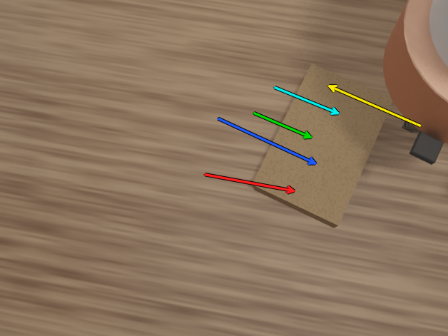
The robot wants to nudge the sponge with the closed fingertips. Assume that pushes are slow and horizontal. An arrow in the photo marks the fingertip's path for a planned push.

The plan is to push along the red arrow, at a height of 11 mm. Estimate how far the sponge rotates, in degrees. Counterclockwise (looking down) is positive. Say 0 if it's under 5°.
22
